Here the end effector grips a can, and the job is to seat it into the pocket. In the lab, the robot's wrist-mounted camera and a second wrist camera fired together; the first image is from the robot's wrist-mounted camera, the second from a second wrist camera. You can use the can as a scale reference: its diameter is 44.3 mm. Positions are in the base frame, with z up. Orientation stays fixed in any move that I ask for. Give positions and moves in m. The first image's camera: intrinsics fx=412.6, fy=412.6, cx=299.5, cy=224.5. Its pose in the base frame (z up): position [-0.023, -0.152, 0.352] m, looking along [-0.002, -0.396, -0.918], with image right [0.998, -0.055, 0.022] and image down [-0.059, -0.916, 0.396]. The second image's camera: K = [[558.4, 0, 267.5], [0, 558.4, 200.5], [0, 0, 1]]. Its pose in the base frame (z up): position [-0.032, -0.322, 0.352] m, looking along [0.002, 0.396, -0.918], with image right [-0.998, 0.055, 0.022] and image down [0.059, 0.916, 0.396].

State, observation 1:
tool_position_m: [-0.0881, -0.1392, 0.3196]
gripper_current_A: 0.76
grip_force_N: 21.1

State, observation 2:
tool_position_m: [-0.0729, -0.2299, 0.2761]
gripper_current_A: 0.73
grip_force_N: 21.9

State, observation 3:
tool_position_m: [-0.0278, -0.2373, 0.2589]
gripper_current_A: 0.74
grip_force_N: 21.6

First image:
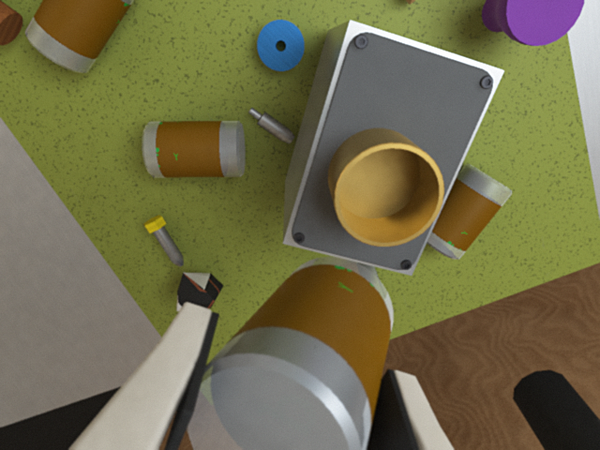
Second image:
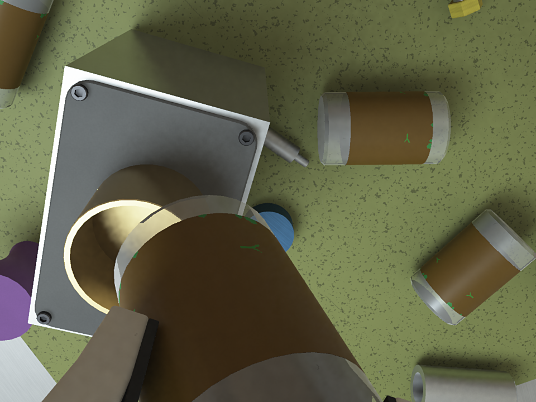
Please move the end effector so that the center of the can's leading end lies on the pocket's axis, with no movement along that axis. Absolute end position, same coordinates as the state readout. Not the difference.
[0.0030, -0.2107, 0.2589]
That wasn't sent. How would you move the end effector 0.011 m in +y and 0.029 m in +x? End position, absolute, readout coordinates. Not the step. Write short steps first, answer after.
Now at [-0.0278, -0.2373, 0.2589]
Move by [0.0290, 0.0110, 0.0000]
x: -0.0278 + 0.0290 = 0.0012
y: -0.2373 + 0.0110 = -0.2263
z: 0.2589 + 0.0000 = 0.2589
So: [0.0012, -0.2263, 0.2589]
